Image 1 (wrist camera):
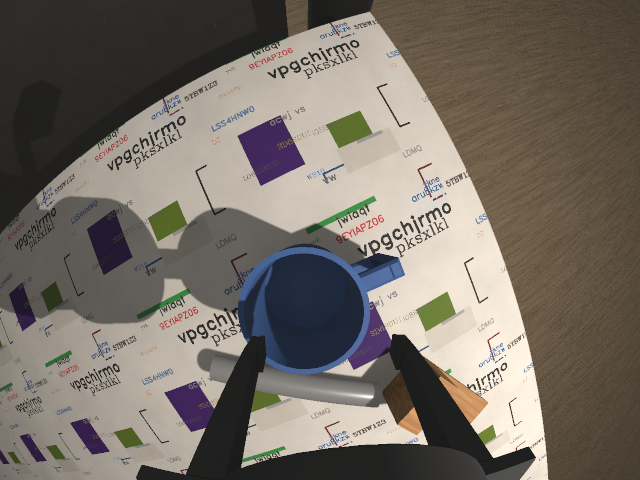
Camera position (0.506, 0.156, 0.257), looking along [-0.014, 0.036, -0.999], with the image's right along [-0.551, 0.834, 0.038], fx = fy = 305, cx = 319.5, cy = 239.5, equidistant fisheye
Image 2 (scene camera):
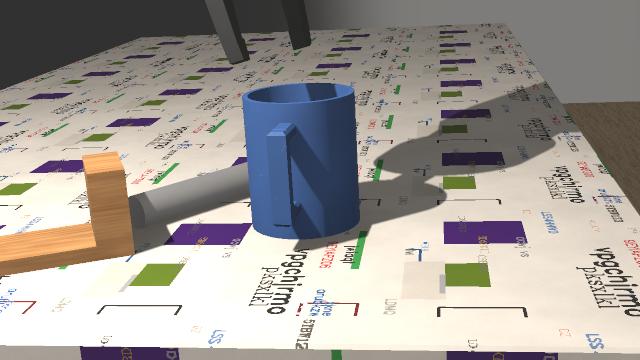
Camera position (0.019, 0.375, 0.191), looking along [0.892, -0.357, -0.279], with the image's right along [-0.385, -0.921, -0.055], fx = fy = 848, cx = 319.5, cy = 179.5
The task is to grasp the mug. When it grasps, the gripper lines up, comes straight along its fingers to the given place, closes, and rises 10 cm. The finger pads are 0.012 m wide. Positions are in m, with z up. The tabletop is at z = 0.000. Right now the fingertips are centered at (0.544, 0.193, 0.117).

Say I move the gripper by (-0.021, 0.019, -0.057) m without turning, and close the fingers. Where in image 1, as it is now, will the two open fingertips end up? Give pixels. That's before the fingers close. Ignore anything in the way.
(318, 306) and (408, 304)

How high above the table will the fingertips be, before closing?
0.060 m

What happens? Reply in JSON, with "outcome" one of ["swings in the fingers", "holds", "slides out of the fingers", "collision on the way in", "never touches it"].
{"outcome": "holds"}
